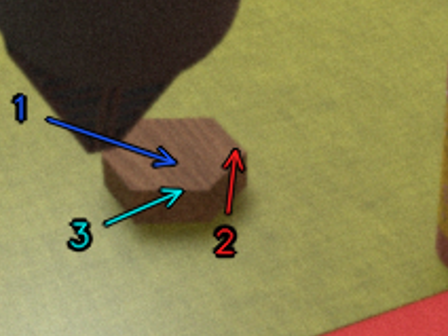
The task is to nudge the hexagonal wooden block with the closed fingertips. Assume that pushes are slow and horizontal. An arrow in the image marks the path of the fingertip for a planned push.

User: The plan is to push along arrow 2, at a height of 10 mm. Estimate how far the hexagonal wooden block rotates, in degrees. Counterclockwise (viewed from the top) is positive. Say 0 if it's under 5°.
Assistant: 21

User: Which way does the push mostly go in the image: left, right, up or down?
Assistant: up
